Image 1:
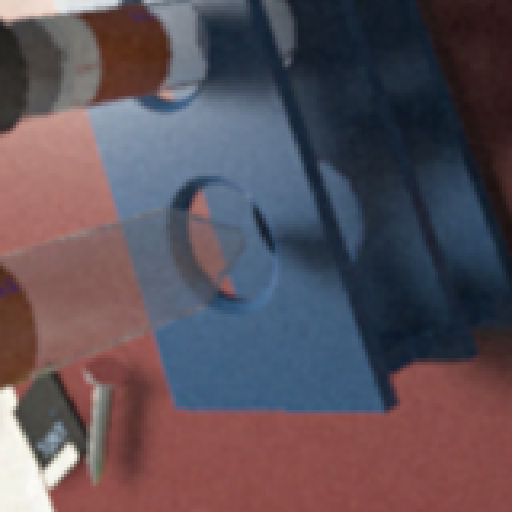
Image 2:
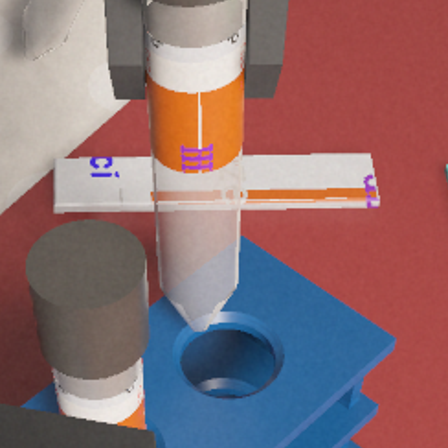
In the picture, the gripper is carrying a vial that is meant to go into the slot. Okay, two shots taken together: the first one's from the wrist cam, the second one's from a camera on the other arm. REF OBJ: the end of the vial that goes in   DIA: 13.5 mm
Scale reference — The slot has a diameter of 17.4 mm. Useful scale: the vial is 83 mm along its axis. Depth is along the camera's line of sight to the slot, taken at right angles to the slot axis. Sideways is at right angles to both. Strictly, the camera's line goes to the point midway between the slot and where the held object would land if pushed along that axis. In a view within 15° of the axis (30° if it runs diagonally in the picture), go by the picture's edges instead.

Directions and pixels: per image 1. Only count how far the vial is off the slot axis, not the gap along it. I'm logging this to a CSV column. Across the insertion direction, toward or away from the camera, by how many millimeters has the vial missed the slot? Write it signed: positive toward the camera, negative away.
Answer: 6.6
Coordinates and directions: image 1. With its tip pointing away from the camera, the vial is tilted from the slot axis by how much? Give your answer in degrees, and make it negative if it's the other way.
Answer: +1
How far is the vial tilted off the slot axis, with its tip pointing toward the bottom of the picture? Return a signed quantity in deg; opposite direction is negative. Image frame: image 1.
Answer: +1
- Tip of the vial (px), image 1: (236, 239)
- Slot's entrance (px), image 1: (219, 245)
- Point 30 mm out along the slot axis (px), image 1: (61, 302)
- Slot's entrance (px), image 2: (227, 353)
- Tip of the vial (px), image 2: (199, 324)
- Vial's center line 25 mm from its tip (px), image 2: (197, 222)
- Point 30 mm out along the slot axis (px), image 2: (234, 232)
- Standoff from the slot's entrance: 3.3 mm
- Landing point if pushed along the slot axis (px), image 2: (198, 336)
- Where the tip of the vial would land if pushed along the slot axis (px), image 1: (252, 233)
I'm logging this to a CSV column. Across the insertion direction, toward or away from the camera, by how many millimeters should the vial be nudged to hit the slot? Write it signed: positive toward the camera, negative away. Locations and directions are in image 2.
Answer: 3.8
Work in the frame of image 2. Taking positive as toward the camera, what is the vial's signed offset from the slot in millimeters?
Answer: -3.8 mm
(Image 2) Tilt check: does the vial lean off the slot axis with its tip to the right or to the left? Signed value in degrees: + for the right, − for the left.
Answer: +1
